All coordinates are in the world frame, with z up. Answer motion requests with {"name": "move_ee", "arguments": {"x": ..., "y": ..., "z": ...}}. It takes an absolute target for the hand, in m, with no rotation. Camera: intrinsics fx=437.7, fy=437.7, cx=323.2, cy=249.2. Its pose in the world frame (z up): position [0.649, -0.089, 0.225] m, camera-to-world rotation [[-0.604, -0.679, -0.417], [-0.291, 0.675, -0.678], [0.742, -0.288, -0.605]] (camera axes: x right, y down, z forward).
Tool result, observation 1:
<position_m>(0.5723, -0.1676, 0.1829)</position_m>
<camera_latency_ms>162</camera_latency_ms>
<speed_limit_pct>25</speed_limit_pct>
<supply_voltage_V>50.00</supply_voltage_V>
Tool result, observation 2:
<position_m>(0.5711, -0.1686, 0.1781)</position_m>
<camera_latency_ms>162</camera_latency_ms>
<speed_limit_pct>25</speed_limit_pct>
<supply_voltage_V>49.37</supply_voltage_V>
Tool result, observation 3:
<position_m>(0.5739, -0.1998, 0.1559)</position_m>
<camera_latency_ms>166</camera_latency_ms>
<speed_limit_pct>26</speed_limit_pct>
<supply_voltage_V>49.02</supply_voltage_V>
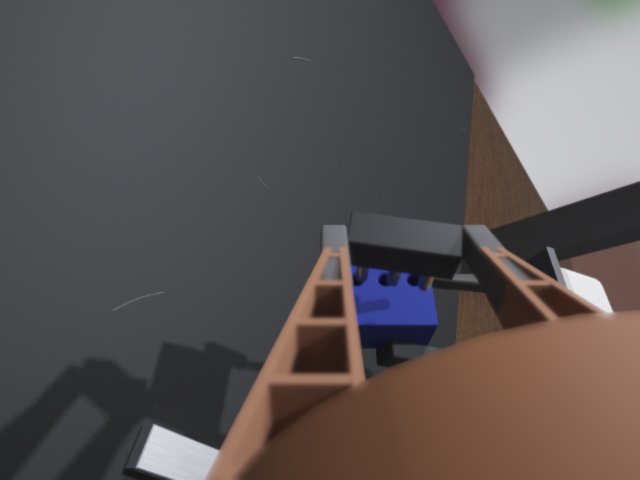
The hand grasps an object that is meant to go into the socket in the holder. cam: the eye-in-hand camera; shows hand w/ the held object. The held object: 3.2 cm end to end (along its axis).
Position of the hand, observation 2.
(0.5711, -0.1686, 0.1781)
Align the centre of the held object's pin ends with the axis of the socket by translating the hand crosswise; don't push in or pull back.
{"name": "move_ee", "arguments": {"x": 0.5769, "y": -0.2059, "z": 0.1543}}
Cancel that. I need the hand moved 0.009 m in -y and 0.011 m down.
{"name": "move_ee", "arguments": {"x": 0.5739, "y": -0.2088, "z": 0.1449}}
